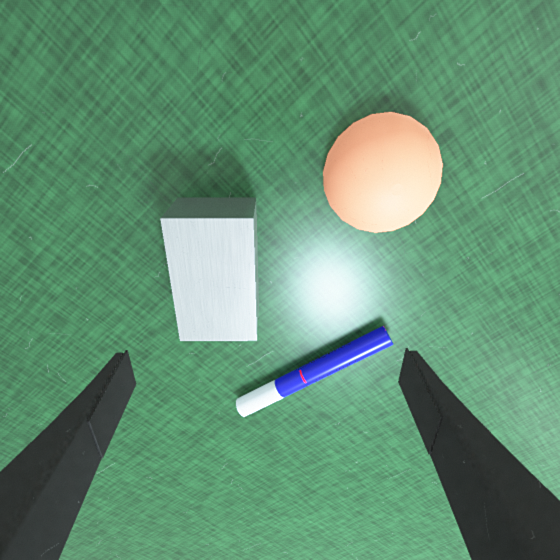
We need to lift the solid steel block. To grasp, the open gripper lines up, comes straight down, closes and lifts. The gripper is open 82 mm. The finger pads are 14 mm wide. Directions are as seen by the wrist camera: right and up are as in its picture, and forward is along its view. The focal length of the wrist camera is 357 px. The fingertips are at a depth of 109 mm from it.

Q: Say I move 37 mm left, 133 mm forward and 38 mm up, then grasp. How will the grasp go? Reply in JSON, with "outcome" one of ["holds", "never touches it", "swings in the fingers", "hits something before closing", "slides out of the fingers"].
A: {"outcome": "holds"}

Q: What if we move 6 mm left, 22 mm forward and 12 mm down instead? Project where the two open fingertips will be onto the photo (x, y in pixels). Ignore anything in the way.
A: (139, 384) and (363, 382)

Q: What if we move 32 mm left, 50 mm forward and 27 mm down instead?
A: (106, 399) and (292, 398)
